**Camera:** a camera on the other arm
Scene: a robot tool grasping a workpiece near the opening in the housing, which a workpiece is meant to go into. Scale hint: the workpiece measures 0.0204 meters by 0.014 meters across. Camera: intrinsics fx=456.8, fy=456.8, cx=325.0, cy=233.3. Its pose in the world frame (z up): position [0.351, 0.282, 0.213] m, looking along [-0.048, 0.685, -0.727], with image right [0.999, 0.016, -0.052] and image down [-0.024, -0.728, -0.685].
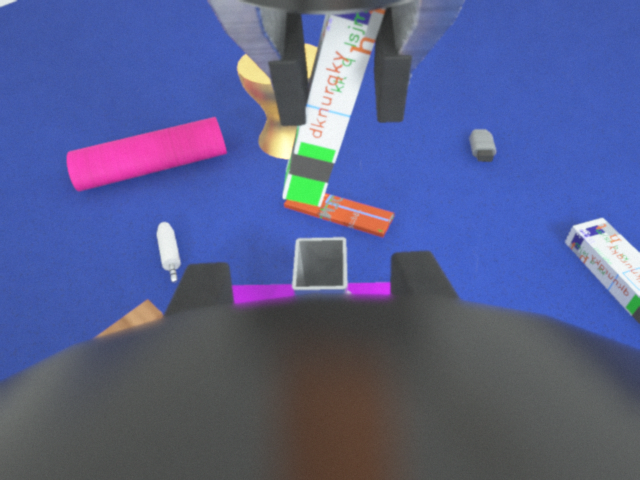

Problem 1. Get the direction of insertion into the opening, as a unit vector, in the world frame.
[0.00, 0.00, -1.00]
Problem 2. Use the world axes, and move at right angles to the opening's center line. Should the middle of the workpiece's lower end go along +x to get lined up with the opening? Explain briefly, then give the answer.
Move right ≈ 4.2 mm, along [0.99, 0.11, 0.00]
Move to the far side ≈ 2.1 mm, along [-0.11, 0.99, 0.00]
x: 4.2 × 0.99 + 2.1 × -0.11 = 3.9 mm
Answer: Yes
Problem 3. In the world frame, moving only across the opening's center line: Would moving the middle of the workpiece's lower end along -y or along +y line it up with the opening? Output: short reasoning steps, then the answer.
Move right ≈ 4.2 mm, along [0.99, 0.11, 0.00]
Move to the far side ≈ 2.1 mm, along [-0.11, 0.99, 0.00]
y: 4.2 × 0.11 + 2.1 × 0.99 = 2.5 mm
Answer: +y
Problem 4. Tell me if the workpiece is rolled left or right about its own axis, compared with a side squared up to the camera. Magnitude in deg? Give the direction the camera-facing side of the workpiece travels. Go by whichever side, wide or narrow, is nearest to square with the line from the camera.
Right, 7°
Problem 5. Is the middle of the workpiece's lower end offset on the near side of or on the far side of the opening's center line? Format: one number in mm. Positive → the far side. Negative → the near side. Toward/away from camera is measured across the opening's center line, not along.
-2.1
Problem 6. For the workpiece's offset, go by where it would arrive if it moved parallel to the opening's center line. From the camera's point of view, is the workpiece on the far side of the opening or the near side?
The near side
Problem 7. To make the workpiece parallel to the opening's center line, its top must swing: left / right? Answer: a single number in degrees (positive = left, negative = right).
+19
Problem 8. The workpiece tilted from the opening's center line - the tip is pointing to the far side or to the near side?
Near side
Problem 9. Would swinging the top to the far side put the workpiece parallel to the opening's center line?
No
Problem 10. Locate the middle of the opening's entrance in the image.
(320, 262)
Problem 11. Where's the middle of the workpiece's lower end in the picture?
(302, 188)
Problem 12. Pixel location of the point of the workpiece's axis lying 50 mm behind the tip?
(339, 60)
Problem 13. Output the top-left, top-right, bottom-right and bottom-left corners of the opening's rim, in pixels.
(299, 240), (343, 239), (343, 286), (295, 287)
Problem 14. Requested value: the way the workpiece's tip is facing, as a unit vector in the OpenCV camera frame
[-0.26, 0.74, 0.62]
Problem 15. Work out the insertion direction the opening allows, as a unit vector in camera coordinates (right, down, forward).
[0.05, 0.68, 0.73]
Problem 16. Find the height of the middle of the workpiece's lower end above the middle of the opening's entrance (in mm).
47.4 mm
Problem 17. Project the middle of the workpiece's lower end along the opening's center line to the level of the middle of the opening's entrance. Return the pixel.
(311, 266)
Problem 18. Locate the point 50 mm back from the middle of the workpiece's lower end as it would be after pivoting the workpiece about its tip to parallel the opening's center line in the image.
(287, 62)
